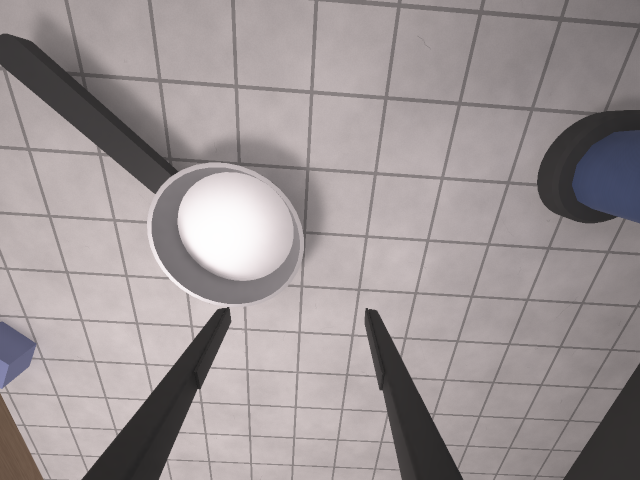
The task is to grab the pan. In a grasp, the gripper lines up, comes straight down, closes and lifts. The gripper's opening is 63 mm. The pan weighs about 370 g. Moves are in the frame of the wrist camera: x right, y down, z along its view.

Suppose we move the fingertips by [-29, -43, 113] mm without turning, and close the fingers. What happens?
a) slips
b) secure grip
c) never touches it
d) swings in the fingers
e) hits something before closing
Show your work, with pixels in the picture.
Open fingertips: [238, 230] and [310, 231]
Their height above the table: 18 mm
Way in: clear.
The fingers overlap it by 14 mm from their tips.
Width at the pads: 7 mm
Once gripped, the pads press on it about 10° from head-on.
Weight: about 370 g
Center of mass: [222, 223], 70 mm horizontally from the middle of where it's gripped
That's more twist than the pads can resist.
Answer: d
